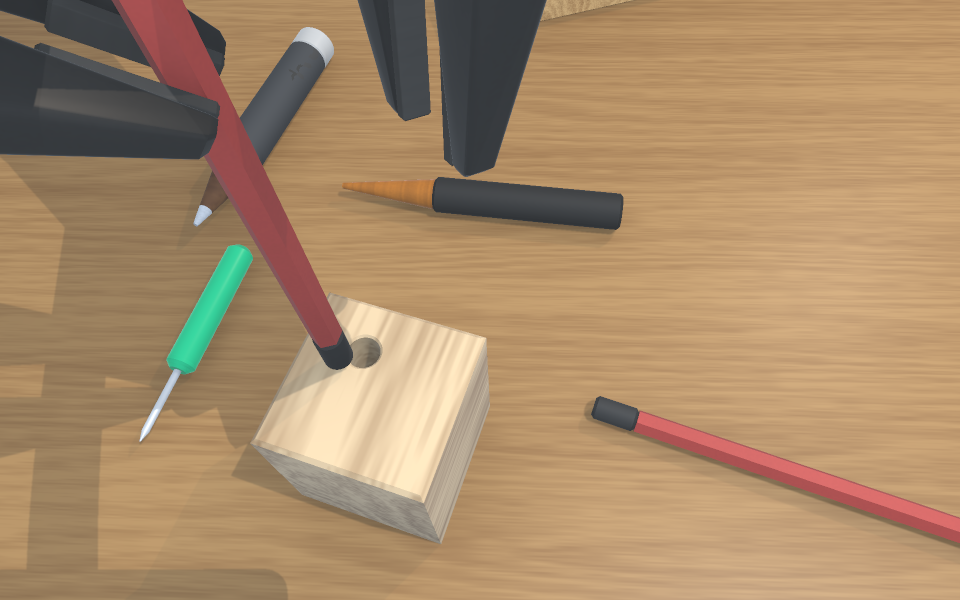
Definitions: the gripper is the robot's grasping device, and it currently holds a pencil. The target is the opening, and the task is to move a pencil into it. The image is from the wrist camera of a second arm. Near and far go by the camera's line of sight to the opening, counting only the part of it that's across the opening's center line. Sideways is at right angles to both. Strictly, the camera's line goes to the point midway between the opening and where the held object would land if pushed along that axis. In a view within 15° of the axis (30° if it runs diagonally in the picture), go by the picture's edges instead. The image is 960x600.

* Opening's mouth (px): (363, 351)
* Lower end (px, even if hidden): (339, 357)
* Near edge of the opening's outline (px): (369, 365)
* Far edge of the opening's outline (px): (357, 338)
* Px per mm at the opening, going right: 4.0
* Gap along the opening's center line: 2.4 mm
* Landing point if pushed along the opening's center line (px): (341, 361)
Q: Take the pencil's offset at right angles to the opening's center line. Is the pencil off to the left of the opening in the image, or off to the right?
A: It's off to the left.
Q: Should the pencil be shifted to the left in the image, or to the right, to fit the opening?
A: It should be shifted to the right.
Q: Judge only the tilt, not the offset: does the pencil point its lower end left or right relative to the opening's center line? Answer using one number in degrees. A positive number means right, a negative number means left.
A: 1
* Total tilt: 2°
